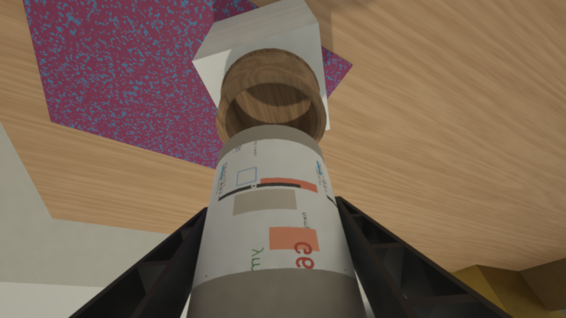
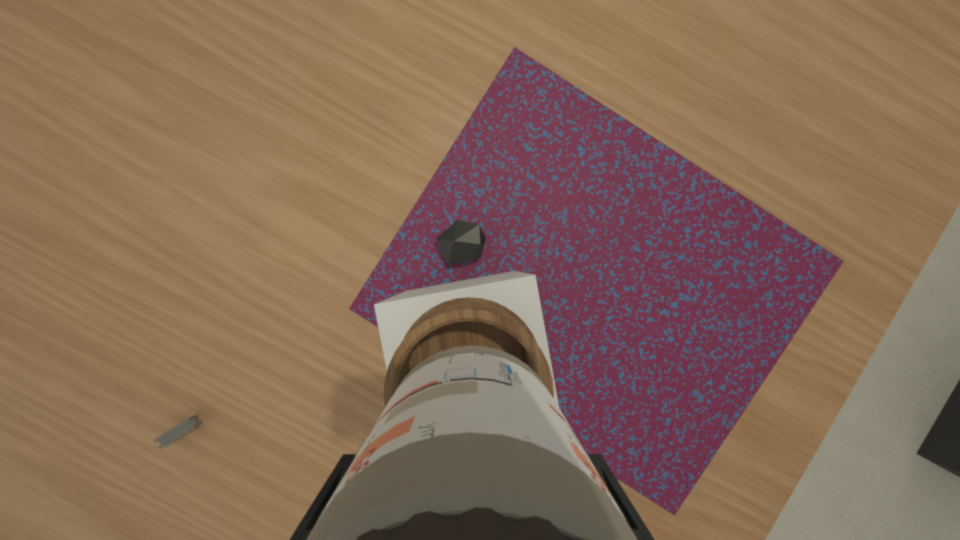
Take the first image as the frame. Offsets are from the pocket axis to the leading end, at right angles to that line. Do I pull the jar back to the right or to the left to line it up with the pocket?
right
